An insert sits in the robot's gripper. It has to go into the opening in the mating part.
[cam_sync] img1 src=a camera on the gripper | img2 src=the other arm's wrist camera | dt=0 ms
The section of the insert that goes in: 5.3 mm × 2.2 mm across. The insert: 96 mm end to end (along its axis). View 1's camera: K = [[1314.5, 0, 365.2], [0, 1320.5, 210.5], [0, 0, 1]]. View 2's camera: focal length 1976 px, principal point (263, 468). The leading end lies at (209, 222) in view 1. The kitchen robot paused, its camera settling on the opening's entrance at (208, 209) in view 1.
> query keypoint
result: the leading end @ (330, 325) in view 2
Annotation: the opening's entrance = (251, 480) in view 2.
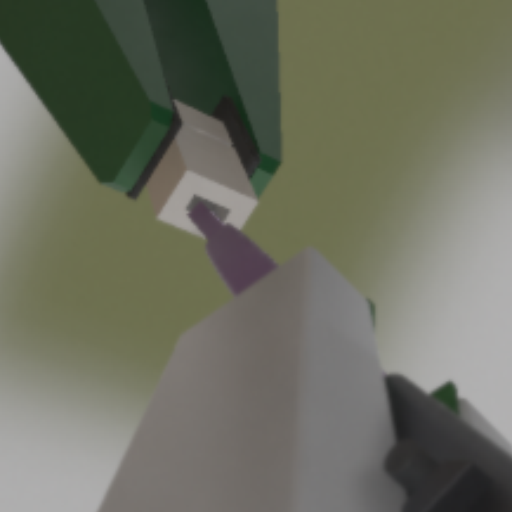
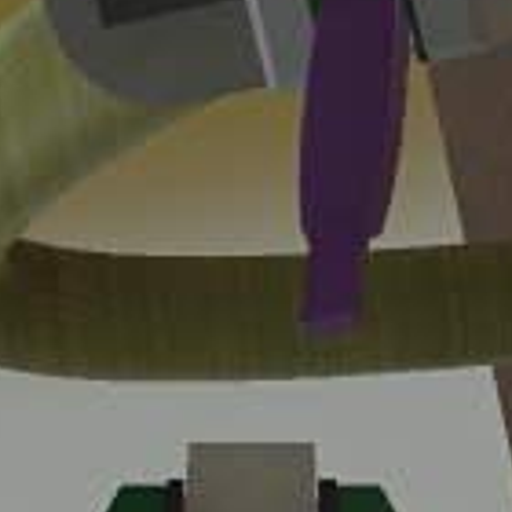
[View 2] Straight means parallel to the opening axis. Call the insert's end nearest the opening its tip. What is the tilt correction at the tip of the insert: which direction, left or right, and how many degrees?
Right, 6°
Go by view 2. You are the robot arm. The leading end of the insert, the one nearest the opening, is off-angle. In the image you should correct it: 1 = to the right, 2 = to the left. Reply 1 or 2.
1
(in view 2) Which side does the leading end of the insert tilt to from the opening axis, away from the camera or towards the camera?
Away
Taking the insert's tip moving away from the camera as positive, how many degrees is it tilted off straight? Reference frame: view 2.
14°
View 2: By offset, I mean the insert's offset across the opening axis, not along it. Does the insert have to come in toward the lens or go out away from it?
out
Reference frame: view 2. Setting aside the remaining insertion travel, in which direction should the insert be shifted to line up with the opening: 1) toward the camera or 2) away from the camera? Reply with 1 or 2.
2
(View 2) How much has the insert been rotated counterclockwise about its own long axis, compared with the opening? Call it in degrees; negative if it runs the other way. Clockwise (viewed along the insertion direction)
-18
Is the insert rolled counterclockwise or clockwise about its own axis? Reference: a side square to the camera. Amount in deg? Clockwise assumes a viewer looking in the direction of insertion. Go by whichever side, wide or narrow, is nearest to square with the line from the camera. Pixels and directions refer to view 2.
22° clockwise
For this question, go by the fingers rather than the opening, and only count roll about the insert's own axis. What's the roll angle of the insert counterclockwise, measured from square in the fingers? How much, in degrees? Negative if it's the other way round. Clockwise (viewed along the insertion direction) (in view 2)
0
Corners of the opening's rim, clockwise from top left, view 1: (194, 194), (231, 210), (221, 225), (184, 209)
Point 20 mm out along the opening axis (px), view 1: (242, 297)
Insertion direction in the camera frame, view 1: [-0.29, -0.50, 0.82]
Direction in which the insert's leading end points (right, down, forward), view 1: [-0.34, -0.25, 0.91]
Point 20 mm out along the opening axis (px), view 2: (252, 362)
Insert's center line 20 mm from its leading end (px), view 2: (345, 185)
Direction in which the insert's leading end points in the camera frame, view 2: [-0.10, 0.74, -0.67]
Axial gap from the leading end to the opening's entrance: 17 mm
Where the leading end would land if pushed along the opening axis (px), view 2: (336, 425)
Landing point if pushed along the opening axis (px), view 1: (182, 152)
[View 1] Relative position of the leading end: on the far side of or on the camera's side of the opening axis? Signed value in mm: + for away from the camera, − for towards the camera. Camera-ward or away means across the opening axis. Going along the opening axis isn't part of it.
-9
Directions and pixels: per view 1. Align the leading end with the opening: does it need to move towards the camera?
No
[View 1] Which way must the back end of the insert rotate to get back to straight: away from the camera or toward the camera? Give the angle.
Away from the camera, 14°
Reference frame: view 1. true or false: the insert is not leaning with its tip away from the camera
false
